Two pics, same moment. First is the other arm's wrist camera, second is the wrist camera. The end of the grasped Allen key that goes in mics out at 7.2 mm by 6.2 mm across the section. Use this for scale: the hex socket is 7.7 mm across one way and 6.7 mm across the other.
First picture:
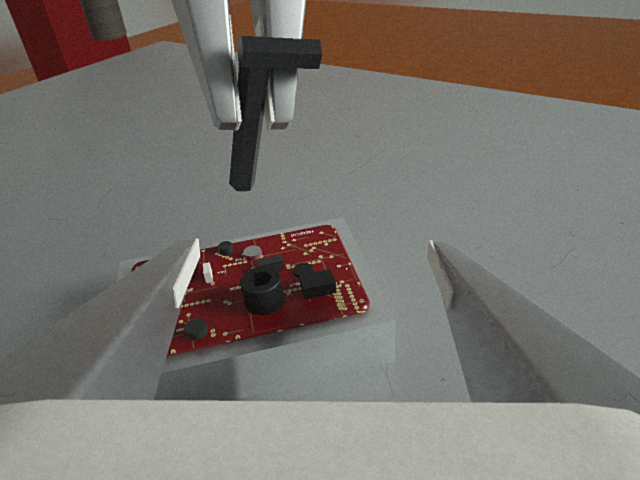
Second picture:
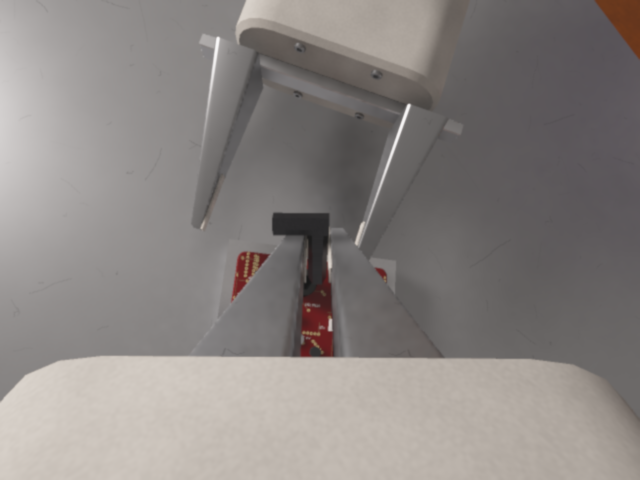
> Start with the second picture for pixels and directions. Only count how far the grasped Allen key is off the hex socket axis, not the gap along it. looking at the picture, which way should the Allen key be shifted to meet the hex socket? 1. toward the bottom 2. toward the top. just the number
2

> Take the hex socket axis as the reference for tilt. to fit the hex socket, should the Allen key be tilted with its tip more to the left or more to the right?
left

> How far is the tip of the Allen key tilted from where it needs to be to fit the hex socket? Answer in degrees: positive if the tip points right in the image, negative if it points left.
+11°

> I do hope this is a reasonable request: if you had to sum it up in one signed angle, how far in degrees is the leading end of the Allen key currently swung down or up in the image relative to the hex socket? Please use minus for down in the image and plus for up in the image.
-18°

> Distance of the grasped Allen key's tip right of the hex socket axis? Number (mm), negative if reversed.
0
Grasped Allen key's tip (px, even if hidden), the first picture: (241, 184)
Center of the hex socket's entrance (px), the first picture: (260, 278)
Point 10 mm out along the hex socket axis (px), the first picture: (255, 253)
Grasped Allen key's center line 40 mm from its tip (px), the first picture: (256, 52)
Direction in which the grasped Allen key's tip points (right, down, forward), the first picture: [-0.19, 0.63, 0.75]
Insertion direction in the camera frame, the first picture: [0.09, 0.80, 0.59]
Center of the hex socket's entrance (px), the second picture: (303, 282)
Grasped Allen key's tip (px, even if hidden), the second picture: (317, 277)
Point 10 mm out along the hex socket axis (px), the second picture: (307, 279)
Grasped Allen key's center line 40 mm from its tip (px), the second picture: (317, 224)
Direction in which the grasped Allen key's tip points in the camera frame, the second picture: [-0.01, 0.52, 0.86]
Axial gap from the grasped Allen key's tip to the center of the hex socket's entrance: 33 mm
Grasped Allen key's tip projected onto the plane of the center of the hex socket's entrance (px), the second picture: (303, 285)
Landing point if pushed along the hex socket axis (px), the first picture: (259, 275)
